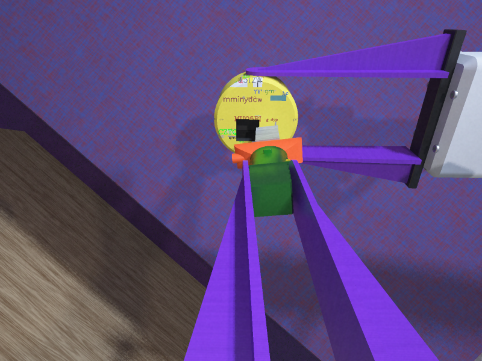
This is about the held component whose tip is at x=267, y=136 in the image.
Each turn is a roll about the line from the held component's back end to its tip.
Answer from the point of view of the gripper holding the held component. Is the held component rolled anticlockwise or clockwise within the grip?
anticlockwise
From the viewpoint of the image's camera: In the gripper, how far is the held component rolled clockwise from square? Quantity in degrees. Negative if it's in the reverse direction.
-8
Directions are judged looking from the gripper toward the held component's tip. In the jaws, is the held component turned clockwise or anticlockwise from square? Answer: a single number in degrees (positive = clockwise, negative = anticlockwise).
-8
